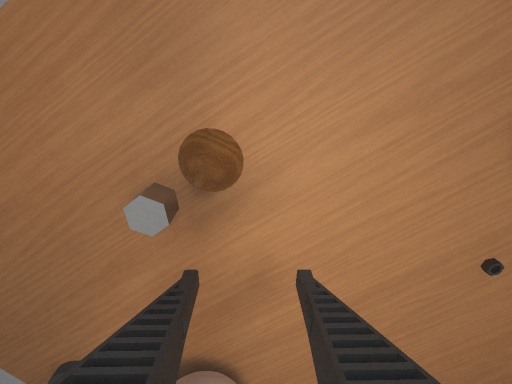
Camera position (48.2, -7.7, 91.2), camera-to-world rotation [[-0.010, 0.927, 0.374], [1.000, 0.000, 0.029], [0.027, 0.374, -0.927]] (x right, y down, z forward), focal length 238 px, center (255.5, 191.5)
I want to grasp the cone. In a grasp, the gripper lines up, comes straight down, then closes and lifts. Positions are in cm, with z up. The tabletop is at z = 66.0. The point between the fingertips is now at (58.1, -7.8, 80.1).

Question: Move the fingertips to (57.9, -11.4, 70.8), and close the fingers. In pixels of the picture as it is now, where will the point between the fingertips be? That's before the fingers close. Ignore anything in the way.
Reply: (209, 206)

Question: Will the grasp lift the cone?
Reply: No

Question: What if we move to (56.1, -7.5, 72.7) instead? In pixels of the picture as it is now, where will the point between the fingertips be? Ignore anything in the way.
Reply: (251, 197)

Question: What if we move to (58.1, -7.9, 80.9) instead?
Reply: (245, 288)
